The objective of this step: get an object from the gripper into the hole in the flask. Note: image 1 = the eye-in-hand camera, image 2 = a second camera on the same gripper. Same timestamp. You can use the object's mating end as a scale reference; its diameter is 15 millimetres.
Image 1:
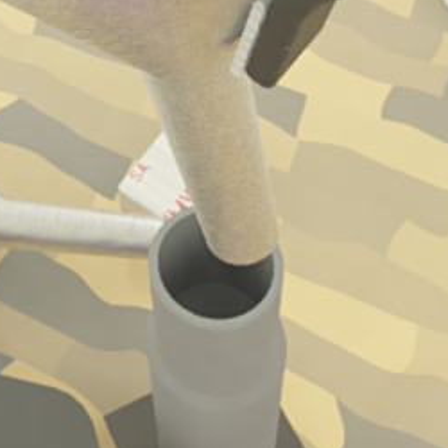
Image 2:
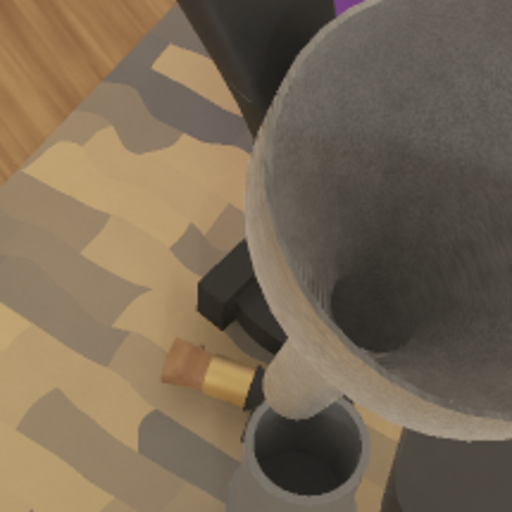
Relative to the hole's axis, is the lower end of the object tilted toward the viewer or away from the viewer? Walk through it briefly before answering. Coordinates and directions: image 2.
Lower end at [296, 386]
50 mm back along its center line: [387, 296]
If it were straight, that would be at [329, 238]
The difference has a component of 37.4 px toward the viewer
At about 6.33 px/mm, that's 37.4 / 6.33 = 5.9 mm
Its back end leans asin(5.9 / 50) = 7° that way, so its lower end points away from the viewer
Final answer: Away
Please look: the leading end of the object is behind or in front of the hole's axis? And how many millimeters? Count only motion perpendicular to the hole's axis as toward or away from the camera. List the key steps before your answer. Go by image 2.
Image 2: lower end at [296, 386], hole at [307, 443]
Image 1: lower end at [242, 232], hole at [215, 262]
Let g be the gap along the axis, d the offset away from image 2's camera, and s the offset to the right in image 2
s ≈ -4.6 mm
In image 2 it looks 9.1 mm out along the axis: 0.37 g + 0.93 d + 0.03 s = 9.1
In image 1 it looks 5.0 mm out along the axis: 0.42 g - 0.91 d + 0.07 s = 5.0
Solving: g = 18.4 mm, d = 2.6 mm
Final answer: Behind, 2.6 mm
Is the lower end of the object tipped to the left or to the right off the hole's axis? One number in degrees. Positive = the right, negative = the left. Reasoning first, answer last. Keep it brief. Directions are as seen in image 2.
Lower end at [296, 386]
50 mm back along its center line: [387, 296]
If it were straight, that would be at [329, 238]
The difference has a component of 70.1 px to the right
At about 7.37 px/mm, that's 70.1 / 7.37 = 9.5 mm
Its back end leans asin(9.5 / 50) = 11° that way, so its lower end points to the left
Final answer: -11
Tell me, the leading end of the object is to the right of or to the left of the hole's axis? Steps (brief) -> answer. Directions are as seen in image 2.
Lower end at [296, 386], hole at [307, 443]
Gap along the axis ≈ 18.5 mm
Pushed straight in, it lands at [287, 425]
Its miss has a component of 24.3 px to the left
Scale that way ≈ 5.27 px/mm
Offset = 24.3 / 5.27 = 4.6 mm
Final answer: Left
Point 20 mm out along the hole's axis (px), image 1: [215, 210]
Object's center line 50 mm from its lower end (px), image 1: [179, 18]
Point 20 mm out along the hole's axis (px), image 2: [319, 402]
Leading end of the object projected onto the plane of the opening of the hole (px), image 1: [240, 280]
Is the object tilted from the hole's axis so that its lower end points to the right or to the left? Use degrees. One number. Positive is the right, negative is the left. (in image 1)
11
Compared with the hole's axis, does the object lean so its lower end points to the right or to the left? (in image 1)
Right
